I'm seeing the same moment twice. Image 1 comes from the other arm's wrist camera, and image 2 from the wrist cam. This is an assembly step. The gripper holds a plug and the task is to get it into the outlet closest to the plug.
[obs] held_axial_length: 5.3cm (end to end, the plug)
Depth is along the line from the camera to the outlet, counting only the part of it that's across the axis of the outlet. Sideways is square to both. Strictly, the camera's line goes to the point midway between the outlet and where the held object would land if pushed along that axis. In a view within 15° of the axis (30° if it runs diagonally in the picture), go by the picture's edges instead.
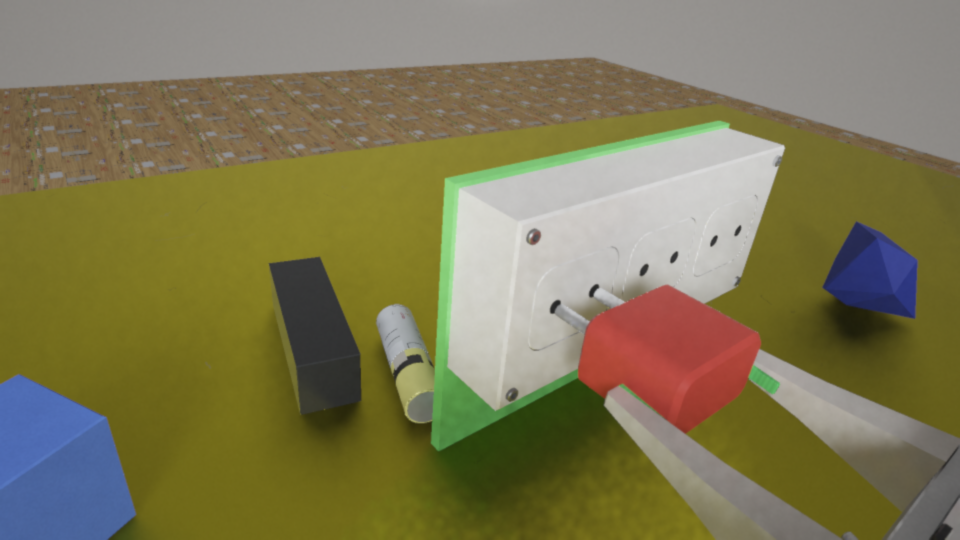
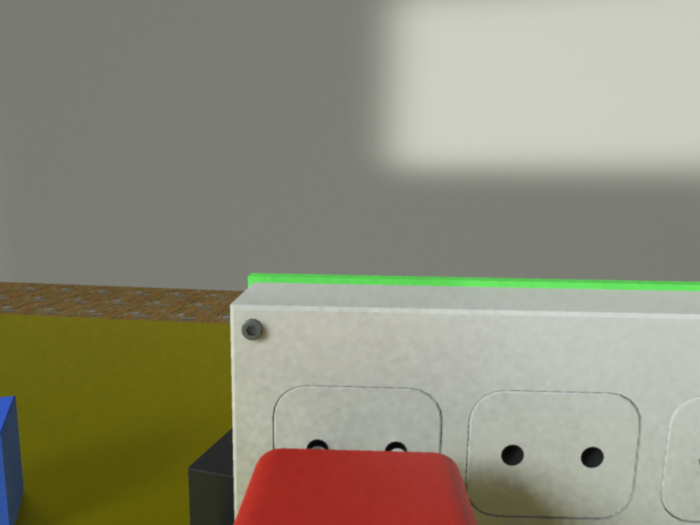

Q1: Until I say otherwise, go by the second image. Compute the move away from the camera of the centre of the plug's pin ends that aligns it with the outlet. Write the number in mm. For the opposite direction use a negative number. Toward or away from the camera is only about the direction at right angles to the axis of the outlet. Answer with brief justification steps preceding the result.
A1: The second image: tip at [357, 454], outlet at [356, 450]
The first image: tip at [578, 300], outlet at [575, 298]
Let g be the gap along the axis, d the offset away from the second image's camera, and s the offset to the right in the second image
s ≈ 0.2 mm
In the second image it looks 0.9 mm out along the axis: 0.48 g + 0.88 d = 0.9
In the first image it looks 1.3 mm out along the axis: 0.85 g + 0.32 d + 0.42 s = 1.3
Solving: g = 1.3 mm, d = 0.3 mm
So: -0.3

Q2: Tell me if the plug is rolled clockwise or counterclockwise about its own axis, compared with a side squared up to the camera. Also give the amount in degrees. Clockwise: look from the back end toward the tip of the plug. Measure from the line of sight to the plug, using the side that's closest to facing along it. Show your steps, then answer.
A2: Across its tip, its midline runs from [309, 453] to [406, 456]
Square to the camera, that would run from [309, 453] to [406, 456]
So it's rolled about 0°
So: 0 degrees
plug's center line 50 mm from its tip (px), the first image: [708, 384]
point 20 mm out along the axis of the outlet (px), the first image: [621, 327]
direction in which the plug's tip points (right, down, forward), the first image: [-0.62, -0.42, 0.66]
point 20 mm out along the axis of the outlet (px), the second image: [355, 500]
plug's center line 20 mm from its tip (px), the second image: [356, 505]
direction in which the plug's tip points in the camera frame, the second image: [0.03, -0.15, 0.99]
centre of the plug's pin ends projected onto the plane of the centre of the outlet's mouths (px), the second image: [357, 451]
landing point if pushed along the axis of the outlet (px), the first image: [575, 299]

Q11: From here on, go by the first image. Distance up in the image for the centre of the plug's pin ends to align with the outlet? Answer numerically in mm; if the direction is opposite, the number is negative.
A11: 0.0
